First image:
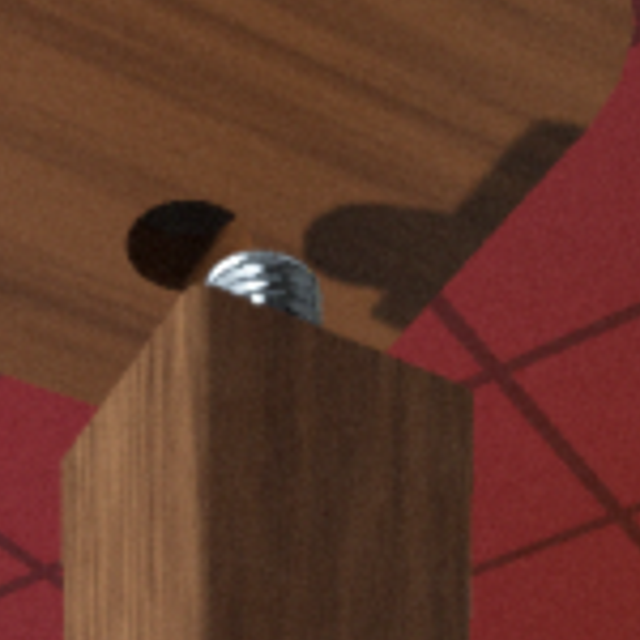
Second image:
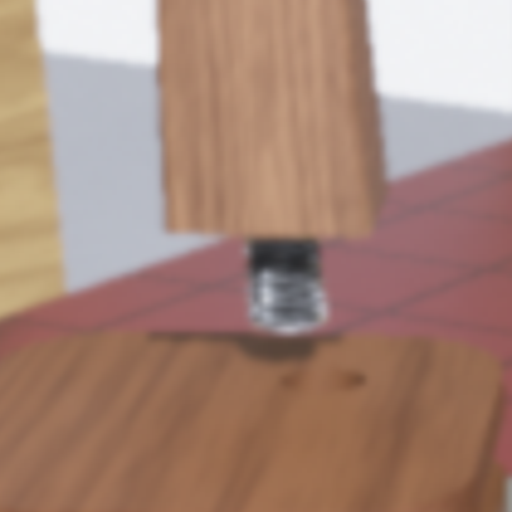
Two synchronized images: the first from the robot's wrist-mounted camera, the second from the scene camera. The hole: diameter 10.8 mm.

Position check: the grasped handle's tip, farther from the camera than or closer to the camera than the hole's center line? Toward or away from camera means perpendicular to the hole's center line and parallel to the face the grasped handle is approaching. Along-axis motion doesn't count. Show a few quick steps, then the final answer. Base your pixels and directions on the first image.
The first image: tip at (262, 290), hole at (188, 247)
The second image: tip at (288, 321), hole at (323, 380)
Let g be the gap along the axis, d the offset away from the first image's camera, and s the offset to the right in the first image
s ≈ 6.2 mm
In the first image it looks 3.3 mm out along the axis: 0.73 g + 0.68 d - 0.02 s = 3.3
In the second image it looks -4.0 mm across the axis (right is positive): 0.93 d - 0.36 s = -4.0
Solving: g = 6.5 mm, d = -1.9 mm
So: closer
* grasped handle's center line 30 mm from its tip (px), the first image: (262, 595)
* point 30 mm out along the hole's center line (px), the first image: (192, 545)
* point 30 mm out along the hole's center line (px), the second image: (308, 145)
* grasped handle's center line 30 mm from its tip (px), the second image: (270, 87)
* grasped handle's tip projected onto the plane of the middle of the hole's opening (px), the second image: (291, 370)
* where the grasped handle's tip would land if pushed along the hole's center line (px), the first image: (260, 229)
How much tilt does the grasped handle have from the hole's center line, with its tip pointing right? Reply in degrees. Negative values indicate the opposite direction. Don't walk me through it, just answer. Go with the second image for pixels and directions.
1
